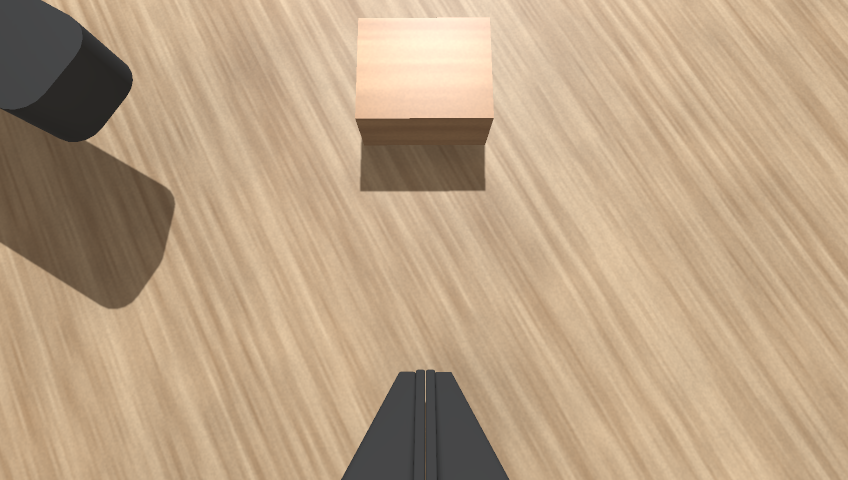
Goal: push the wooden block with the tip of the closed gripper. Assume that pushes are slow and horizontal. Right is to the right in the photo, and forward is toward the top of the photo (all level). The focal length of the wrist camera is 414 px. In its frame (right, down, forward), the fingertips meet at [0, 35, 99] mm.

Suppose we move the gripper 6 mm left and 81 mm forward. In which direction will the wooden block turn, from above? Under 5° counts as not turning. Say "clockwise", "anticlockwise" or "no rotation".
clockwise
